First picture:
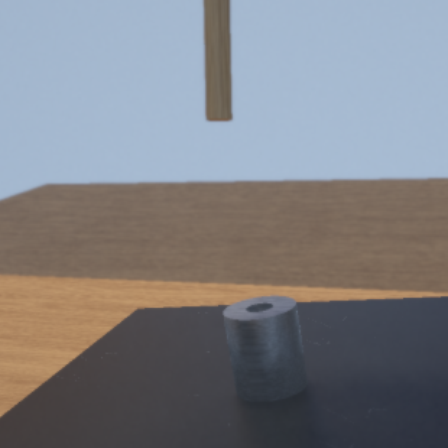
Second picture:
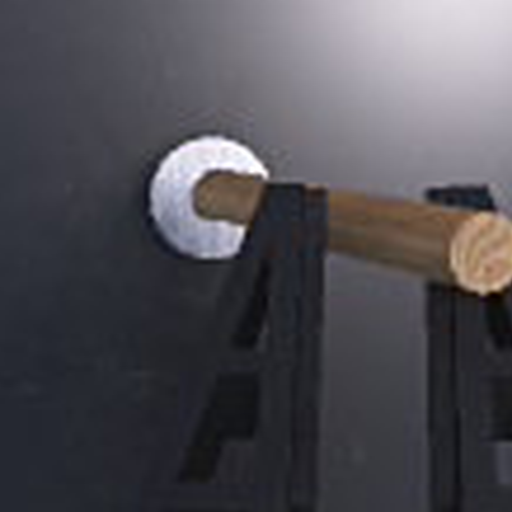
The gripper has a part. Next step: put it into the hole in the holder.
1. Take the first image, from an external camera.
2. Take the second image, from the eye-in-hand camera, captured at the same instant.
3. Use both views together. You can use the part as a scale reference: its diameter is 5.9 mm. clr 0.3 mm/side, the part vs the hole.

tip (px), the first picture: (219, 119)
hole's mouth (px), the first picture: (259, 307)
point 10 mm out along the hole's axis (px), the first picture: (253, 266)
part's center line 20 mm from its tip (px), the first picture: (217, 27)
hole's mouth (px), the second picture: (211, 198)
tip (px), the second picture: (217, 193)
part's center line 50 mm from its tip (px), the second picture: (380, 229)
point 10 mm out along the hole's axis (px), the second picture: (211, 203)
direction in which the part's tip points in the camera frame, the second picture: [-0.25, 0.08, 0.96]
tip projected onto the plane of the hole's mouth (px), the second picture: (219, 174)
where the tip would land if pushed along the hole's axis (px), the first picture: (248, 305)

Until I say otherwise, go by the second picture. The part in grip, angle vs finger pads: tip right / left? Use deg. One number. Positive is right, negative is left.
-21

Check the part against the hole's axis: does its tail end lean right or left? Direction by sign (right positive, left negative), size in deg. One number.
16

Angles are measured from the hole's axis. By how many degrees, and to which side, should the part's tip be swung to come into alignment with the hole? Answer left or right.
16 degrees, right

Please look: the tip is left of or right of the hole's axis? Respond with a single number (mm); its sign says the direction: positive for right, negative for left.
1.1

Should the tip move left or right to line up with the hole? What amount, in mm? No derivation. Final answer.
left, 1.1 mm

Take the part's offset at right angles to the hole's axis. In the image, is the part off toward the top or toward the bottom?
Top

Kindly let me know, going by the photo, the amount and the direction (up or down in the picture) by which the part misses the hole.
Up, 3.4 mm
